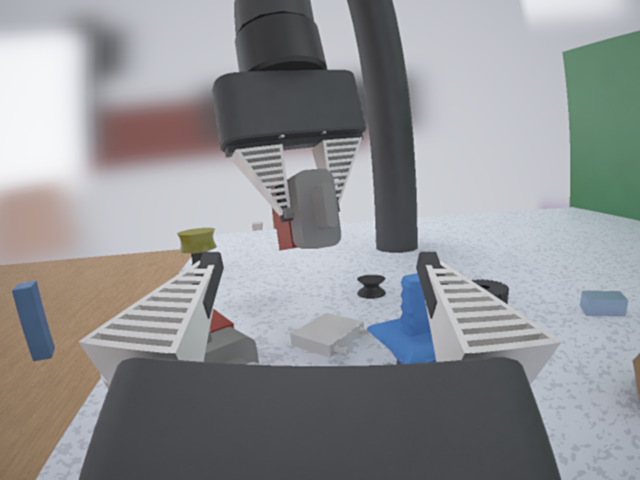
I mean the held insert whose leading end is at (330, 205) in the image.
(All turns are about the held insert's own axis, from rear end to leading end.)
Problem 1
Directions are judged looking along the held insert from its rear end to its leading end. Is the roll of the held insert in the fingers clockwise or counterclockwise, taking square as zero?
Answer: Counterclockwise
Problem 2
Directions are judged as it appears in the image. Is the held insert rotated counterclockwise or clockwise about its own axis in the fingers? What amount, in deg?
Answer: Clockwise, 3°
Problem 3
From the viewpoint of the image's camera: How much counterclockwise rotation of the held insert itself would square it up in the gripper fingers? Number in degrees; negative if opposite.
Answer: 3
